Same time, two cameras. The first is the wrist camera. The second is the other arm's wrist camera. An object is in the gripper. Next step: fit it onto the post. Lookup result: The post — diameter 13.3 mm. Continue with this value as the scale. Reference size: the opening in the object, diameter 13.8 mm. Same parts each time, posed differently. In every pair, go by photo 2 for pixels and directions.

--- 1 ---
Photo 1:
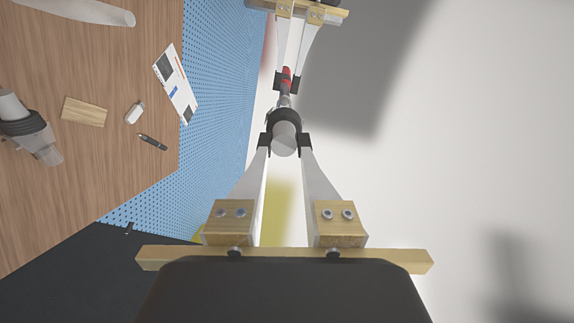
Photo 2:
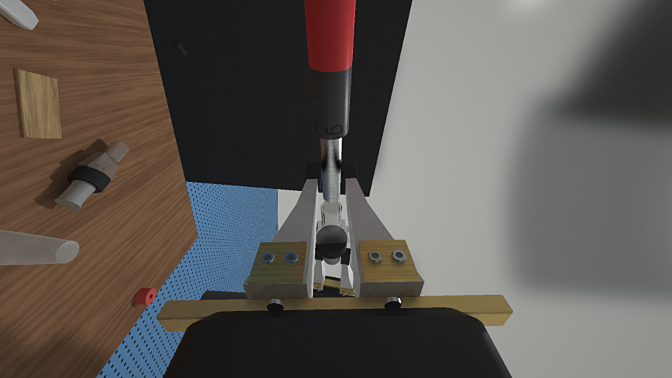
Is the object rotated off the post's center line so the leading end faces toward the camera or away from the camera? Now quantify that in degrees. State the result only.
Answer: 0°
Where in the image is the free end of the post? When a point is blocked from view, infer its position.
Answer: (331, 197)

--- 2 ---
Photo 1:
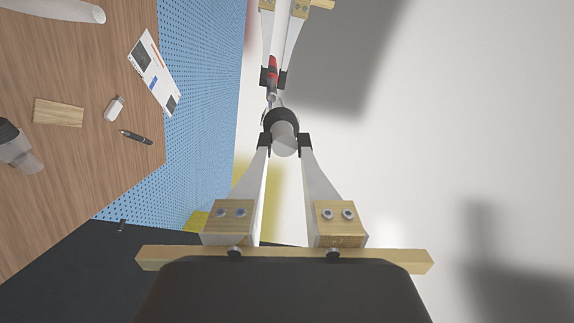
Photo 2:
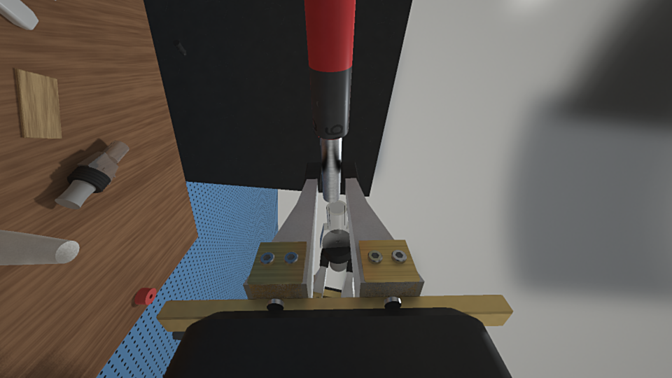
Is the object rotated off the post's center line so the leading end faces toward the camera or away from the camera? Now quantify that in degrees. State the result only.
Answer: away, 5°
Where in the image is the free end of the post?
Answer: (331, 197)

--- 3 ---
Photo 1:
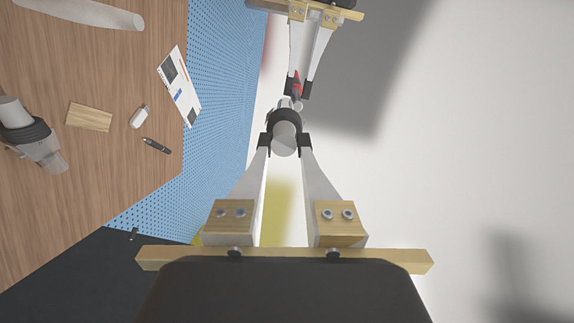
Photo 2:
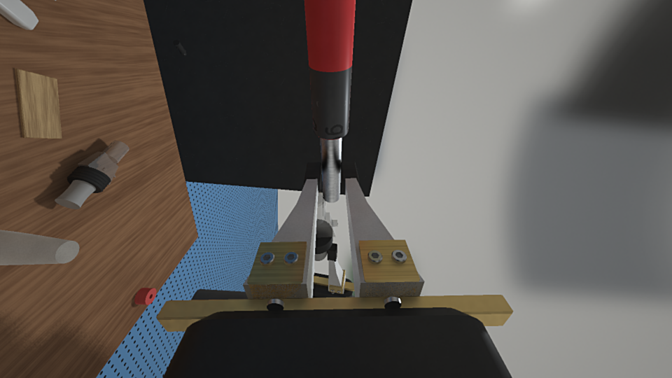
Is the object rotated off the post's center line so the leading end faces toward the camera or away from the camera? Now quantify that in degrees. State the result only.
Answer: away, 1°
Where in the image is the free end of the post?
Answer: (331, 197)

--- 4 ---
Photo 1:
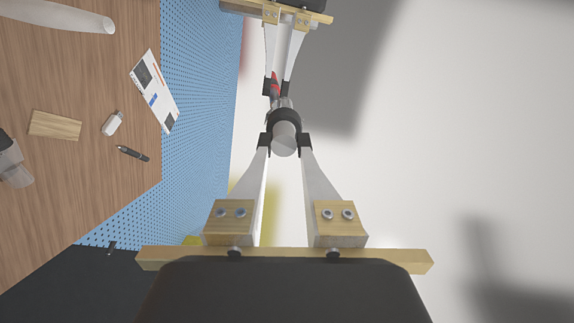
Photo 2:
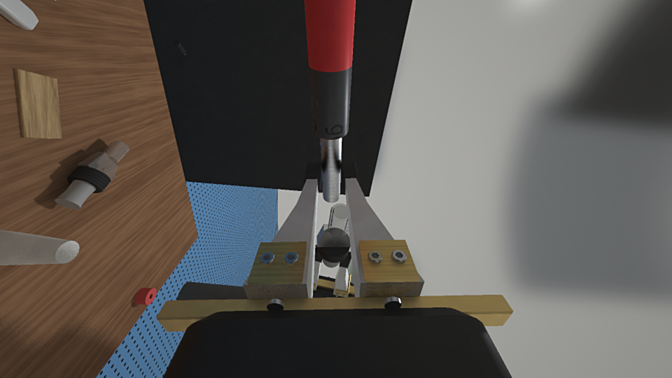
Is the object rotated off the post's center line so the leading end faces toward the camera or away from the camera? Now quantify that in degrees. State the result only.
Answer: toward, 2°
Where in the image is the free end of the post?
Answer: (331, 197)

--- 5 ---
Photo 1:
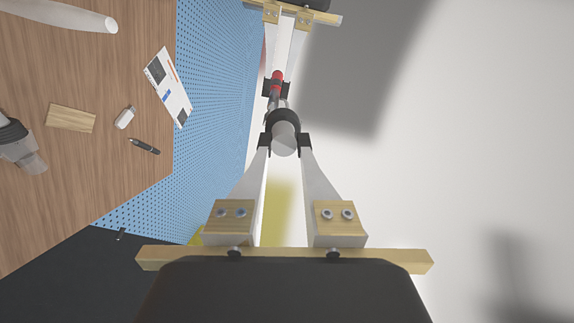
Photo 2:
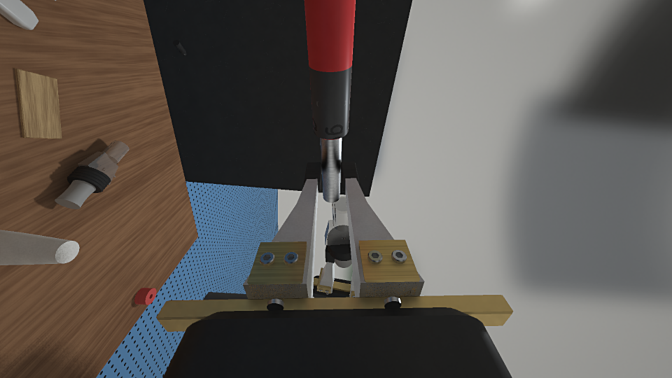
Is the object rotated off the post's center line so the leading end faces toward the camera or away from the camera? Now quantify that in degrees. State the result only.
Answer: away, 2°
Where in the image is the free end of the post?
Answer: (331, 197)
